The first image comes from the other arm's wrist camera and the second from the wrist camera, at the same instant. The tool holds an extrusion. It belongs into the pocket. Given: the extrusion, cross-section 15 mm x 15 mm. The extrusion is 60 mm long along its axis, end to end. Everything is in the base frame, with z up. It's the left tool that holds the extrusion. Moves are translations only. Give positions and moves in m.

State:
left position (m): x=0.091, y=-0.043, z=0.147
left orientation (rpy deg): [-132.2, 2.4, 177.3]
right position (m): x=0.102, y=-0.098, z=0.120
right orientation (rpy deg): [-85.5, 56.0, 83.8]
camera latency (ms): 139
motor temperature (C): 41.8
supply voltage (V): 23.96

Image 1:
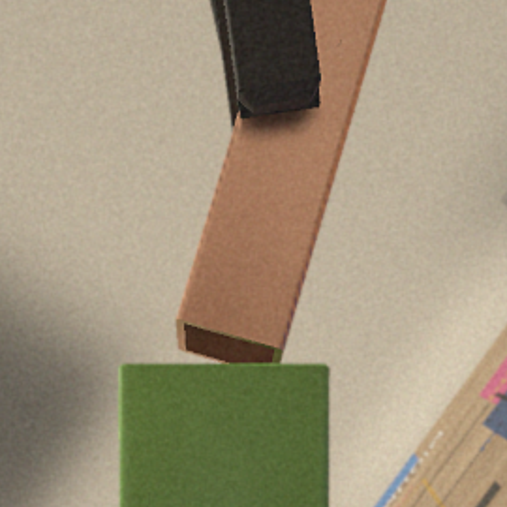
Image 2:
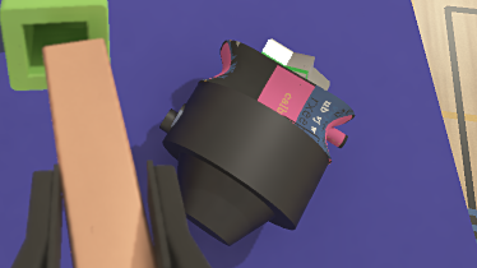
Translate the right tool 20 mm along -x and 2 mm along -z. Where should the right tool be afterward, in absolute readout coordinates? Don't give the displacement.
x=0.082, y=-0.098, z=0.118
